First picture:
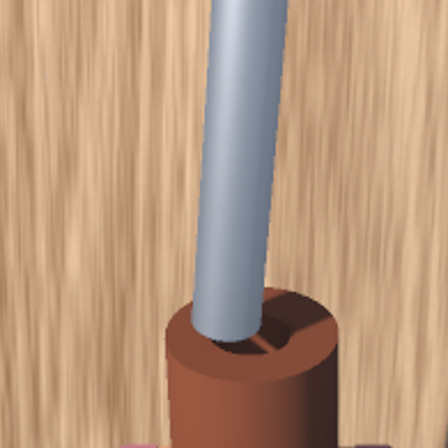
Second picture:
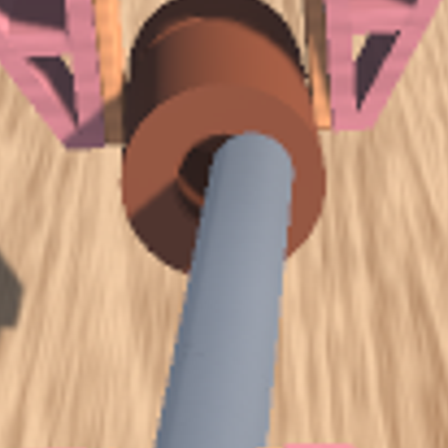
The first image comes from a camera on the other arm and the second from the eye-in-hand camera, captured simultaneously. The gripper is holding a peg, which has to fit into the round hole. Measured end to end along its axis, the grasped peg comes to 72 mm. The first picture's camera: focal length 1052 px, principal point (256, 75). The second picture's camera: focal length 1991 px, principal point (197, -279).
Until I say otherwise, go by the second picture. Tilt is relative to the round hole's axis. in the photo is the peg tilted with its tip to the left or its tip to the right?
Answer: right
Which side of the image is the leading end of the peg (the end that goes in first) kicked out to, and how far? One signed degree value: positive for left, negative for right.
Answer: -5°
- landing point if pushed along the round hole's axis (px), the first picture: (226, 339)
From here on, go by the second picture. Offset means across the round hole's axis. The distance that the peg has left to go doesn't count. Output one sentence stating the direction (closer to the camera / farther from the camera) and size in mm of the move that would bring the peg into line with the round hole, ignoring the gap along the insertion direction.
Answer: Move it 1.5 mm farther from the camera.
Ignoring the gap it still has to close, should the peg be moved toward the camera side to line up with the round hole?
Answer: No
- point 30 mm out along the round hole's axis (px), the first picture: (244, 53)
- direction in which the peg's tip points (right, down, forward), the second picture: [0.08, -0.14, 0.99]
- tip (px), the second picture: (252, 170)
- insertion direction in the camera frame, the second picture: [-0.01, -0.14, 0.99]
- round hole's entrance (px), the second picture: (223, 183)
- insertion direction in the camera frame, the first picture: [0.02, 0.95, 0.32]
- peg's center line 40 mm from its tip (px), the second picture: (219, 390)
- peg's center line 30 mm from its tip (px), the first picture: (246, 41)
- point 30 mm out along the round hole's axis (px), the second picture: (234, 335)
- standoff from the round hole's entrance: 1.7 mm
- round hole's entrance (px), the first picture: (251, 330)
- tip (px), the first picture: (225, 324)
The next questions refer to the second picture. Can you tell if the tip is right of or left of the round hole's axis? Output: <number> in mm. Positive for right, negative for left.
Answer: 2.6
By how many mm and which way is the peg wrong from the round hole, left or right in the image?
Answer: 2.6 mm right
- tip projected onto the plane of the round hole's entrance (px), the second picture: (251, 163)
